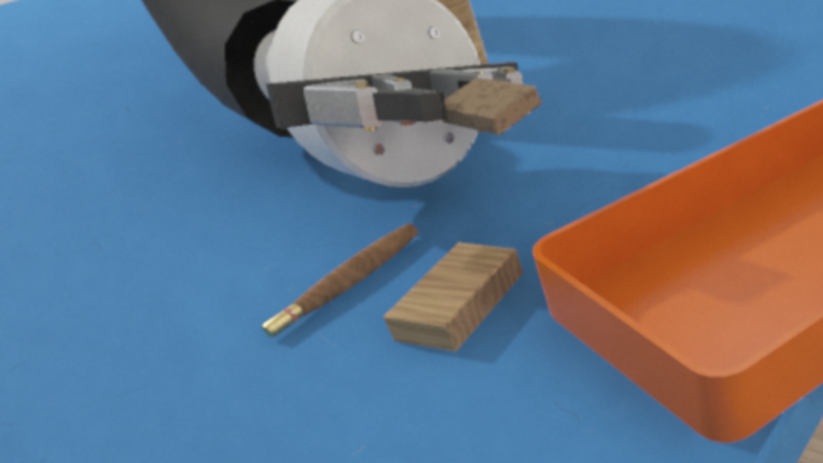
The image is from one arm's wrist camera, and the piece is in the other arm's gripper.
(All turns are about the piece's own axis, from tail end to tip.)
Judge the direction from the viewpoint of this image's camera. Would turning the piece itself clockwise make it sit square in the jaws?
yes
